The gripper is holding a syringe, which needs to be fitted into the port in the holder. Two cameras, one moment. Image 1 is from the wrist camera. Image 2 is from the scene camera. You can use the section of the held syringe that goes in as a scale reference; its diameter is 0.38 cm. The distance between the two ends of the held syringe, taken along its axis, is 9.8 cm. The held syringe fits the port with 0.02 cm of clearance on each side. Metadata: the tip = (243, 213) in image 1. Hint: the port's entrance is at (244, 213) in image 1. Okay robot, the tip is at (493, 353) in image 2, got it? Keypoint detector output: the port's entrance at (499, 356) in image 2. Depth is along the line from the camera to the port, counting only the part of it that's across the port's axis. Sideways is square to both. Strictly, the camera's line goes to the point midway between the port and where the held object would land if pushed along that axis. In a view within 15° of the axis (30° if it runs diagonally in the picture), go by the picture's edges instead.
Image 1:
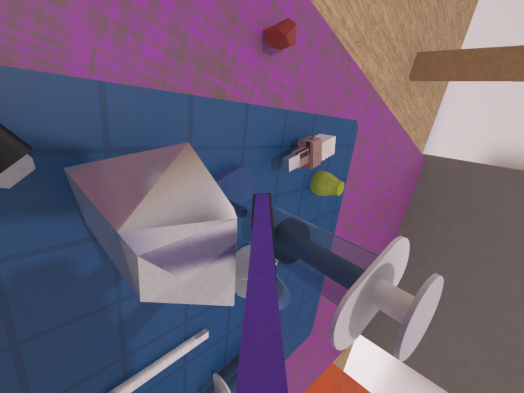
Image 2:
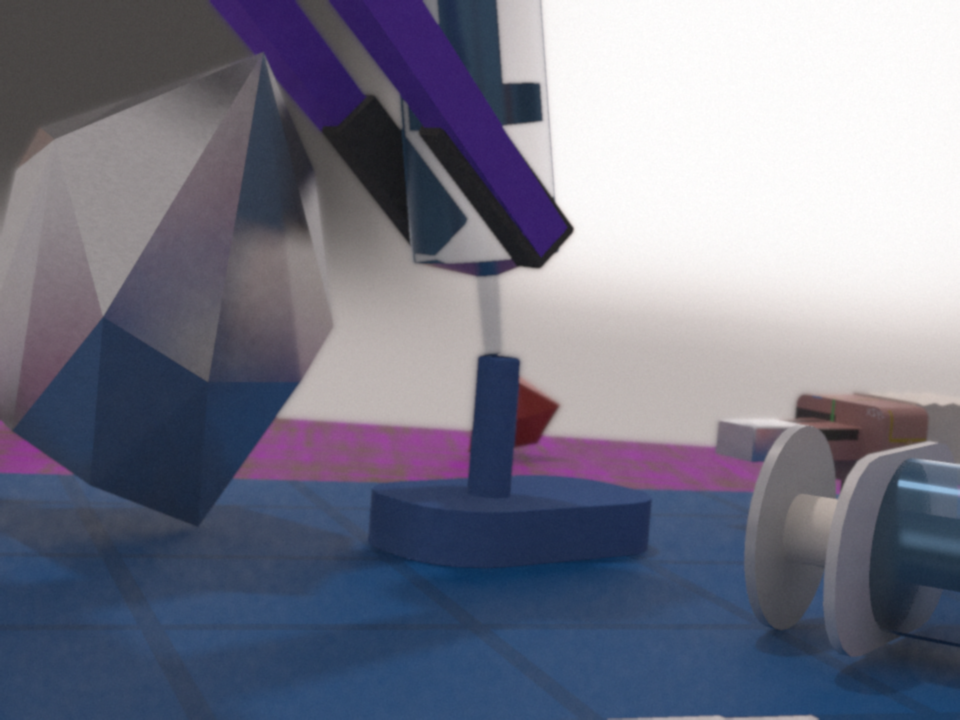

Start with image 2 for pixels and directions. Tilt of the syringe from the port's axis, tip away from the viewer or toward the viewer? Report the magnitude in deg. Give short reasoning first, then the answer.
If it were straight, the syringe would be seen about 85° from end-on
It's seen about 85° from end-on
Its rear end leans 85 - 85 = 0°
Answer: 0°
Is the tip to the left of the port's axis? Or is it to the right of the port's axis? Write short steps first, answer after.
Tip at (493, 353), port at (499, 356)
Gap along the axis ≈ 0.4 mm
Pushed straight in, it lands at (493, 356)
Its miss has a component of 6.1 px to the left
Scale that way ≈ 6.17 px/mm
Offset = 6.1 / 6.17 = 1.0 mm
Answer: left
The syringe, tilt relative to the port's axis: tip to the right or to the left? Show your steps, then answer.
Tip at (493, 353)
50 mm back along its center line: (470, 42)
If it were straight, that would be at (517, 42)
The difference has a component of 47.4 px to the left
At about 6.27 px/mm, that's 47.4 / 6.27 = 7.6 mm
Its rear end leans asin(7.6 / 50) = 9° that way, so its tip points to the right
Answer: right
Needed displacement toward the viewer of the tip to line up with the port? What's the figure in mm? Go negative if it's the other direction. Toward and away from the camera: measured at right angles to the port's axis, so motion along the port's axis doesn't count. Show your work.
Image 2: tip at (493, 353), port at (499, 356)
Image 1: tip at (243, 213), port at (244, 213)
Let g be the gap along the axis, d the offset away from image 2's camera, and s the offset to the right in image 2
s ≈ -1.0 mm
In image 2 it looks 0.3 mm out along the axis: 1.0 g + 0.08 d = 0.3
In image 1 it looks 0.6 mm across the axis (down is positive): -0.98 d - 0.2 s = 0.6
Solving: g = 0.3 mm, d = -0.4 mm
Answer: -0.4
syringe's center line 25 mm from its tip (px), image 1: (270, 229)
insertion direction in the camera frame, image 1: [-0.72, -0.29, 0.63]
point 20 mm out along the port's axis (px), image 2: (509, 233)
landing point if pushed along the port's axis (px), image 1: (243, 213)
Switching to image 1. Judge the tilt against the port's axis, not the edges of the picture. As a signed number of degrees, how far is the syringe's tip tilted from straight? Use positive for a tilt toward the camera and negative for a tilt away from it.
-8°
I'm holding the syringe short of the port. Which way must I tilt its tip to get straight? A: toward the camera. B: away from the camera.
A
